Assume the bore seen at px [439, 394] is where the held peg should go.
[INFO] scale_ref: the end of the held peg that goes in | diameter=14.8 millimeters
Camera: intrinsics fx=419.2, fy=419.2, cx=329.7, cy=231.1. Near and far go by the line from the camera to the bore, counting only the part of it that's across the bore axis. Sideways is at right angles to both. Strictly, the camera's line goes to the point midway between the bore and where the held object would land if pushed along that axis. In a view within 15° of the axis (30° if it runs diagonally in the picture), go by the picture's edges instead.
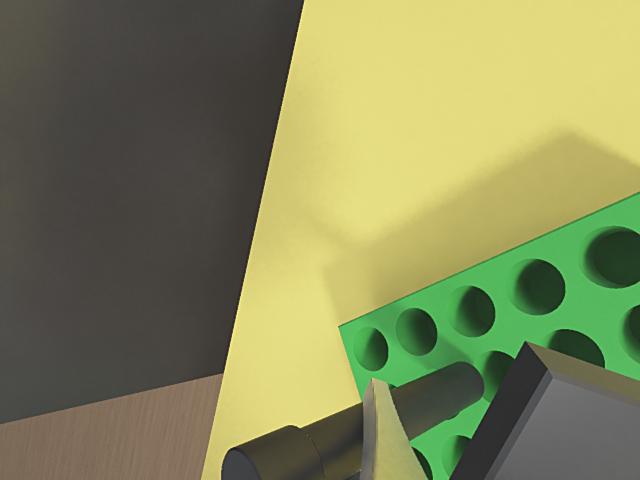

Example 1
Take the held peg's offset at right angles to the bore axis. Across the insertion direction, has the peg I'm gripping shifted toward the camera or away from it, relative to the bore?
It has shifted toward the camera.
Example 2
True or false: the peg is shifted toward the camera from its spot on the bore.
True
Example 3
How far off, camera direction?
13.7 mm too close to the camera.
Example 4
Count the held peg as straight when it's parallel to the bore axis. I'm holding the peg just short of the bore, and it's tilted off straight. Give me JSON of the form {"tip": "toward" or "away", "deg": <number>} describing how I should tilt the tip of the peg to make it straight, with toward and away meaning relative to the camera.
{"tip": "away", "deg": 7}
